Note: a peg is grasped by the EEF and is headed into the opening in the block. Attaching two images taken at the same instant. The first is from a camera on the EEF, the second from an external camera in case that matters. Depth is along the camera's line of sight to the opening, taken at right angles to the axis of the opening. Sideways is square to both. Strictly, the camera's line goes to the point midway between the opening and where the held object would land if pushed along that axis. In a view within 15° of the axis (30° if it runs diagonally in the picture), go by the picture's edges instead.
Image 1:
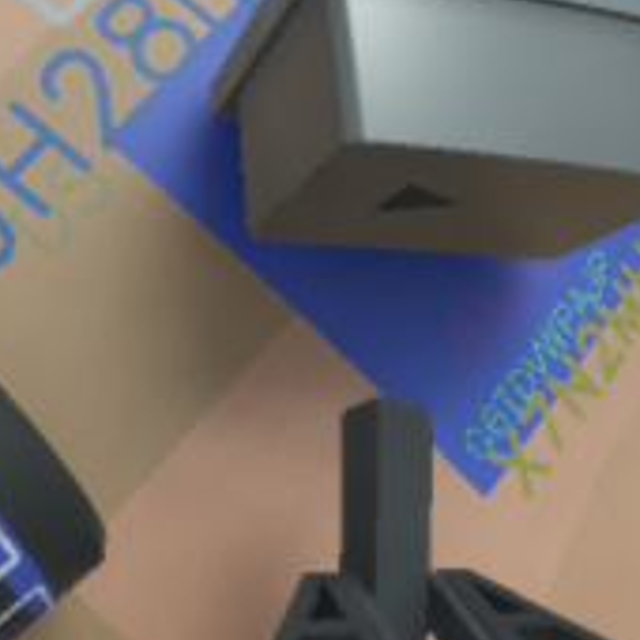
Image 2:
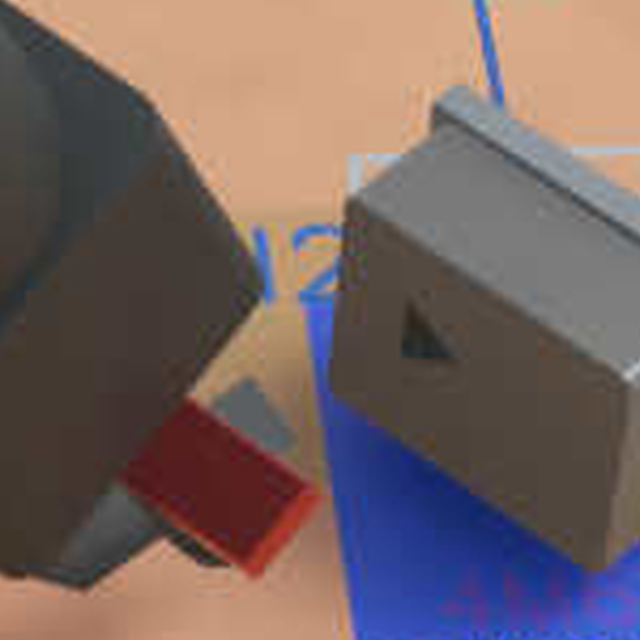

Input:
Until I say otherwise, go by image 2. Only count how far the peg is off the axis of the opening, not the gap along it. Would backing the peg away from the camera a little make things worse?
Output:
Yes

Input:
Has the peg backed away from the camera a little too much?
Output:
Yes

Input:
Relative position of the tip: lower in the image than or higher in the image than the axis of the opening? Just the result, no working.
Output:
higher
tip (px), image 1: (383, 402)
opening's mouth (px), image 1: (414, 200)
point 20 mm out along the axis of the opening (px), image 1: (426, 353)
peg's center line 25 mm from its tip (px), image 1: (380, 607)
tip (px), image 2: (266, 413)
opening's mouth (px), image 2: (422, 340)
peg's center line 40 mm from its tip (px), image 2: (64, 555)
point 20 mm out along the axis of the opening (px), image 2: (330, 413)
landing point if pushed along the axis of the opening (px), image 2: (388, 316)
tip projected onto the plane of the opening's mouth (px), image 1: (369, 196)
